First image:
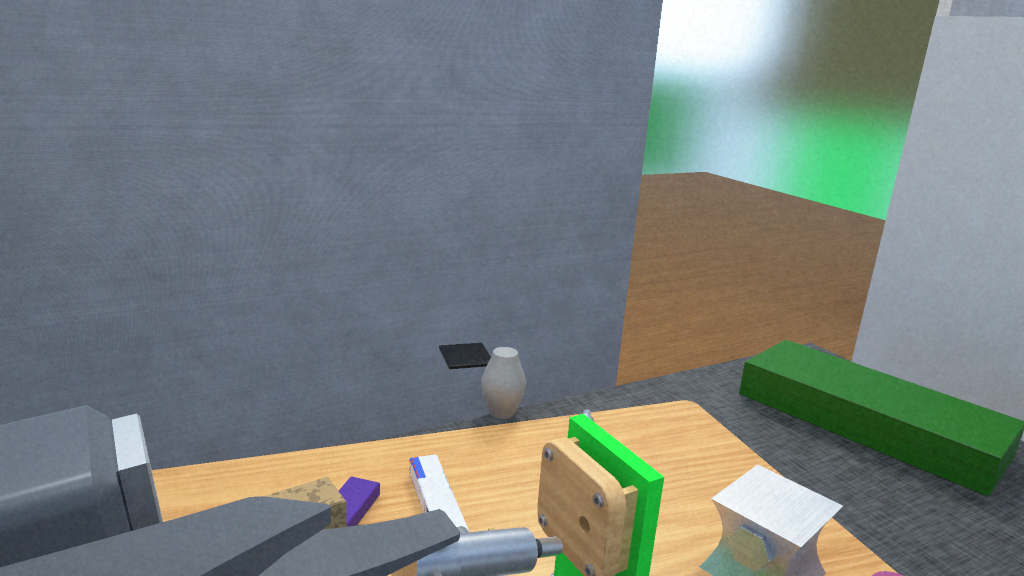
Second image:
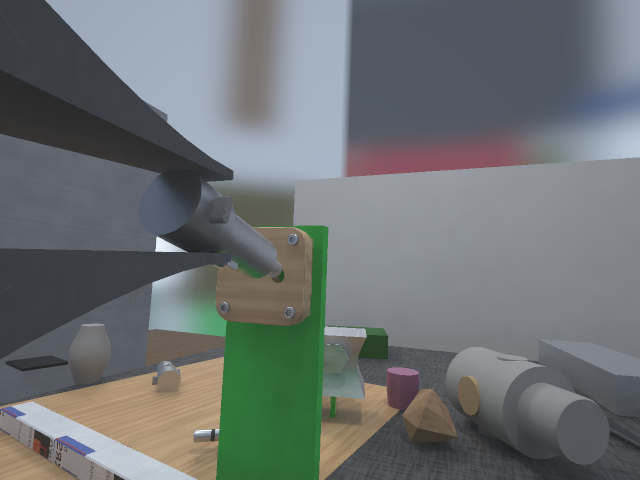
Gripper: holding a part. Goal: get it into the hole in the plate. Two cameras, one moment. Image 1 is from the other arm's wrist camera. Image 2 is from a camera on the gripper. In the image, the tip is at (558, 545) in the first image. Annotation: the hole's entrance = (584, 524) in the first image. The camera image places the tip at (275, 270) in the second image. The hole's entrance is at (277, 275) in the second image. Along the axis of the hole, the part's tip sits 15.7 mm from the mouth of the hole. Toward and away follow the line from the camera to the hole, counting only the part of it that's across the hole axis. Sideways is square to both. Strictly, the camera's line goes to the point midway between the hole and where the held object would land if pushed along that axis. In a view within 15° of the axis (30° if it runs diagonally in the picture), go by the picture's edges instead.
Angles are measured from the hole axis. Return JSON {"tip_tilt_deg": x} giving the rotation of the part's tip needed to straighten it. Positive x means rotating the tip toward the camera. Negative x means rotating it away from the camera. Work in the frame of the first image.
{"tip_tilt_deg": 10}
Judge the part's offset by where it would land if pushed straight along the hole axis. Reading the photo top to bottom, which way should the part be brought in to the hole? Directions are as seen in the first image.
Toward the top
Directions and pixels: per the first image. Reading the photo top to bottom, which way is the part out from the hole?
Toward the bottom
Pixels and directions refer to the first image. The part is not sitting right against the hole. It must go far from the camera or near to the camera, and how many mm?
Far from the camera, by 6 mm.
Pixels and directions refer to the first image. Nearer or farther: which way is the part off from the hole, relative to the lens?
Nearer
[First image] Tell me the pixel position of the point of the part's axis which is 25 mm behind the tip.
(494, 553)
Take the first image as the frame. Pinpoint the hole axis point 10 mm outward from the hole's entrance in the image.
(560, 533)
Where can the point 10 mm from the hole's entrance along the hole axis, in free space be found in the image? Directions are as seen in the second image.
(266, 274)
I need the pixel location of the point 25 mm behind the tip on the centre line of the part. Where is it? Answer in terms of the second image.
(240, 246)
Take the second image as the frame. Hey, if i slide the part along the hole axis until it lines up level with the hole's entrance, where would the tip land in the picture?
(292, 271)
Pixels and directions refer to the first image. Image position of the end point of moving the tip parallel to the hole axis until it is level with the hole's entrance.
(596, 531)
